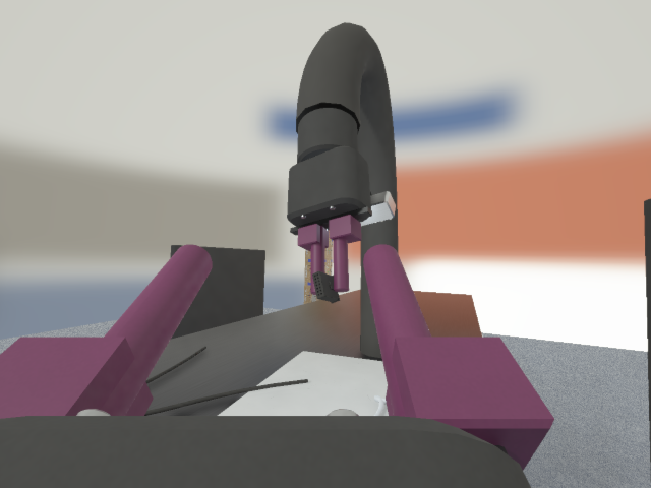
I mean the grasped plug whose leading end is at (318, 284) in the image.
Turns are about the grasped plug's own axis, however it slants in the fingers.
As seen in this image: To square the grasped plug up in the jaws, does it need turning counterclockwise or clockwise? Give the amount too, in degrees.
clockwise, 13.2°
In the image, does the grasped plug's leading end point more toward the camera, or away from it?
toward
